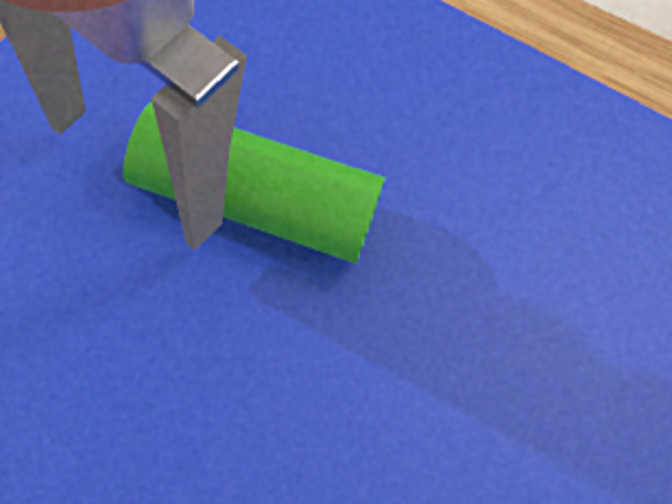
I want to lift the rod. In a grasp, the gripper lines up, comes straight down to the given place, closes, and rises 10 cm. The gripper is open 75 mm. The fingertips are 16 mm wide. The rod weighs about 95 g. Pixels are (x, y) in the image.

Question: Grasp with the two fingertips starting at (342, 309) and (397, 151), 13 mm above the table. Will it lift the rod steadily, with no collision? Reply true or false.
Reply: true
